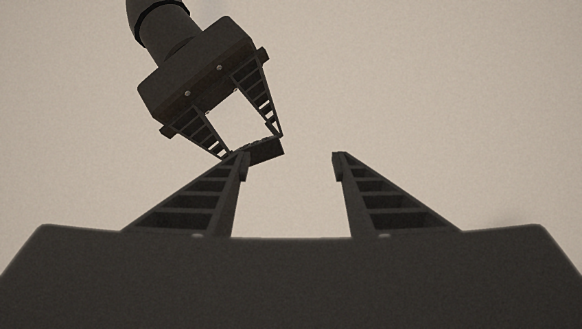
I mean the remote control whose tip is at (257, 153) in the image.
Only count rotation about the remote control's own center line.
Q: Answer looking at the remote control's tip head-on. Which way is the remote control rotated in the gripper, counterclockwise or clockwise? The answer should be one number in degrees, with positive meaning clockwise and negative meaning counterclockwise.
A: 18.9

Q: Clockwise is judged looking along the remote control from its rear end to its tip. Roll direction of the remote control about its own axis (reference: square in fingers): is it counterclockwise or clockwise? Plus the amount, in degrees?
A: 18.9° counterclockwise

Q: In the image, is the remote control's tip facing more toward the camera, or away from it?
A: toward

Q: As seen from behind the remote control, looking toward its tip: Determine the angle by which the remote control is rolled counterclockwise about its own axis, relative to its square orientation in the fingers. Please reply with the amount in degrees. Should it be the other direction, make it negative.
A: 18.9
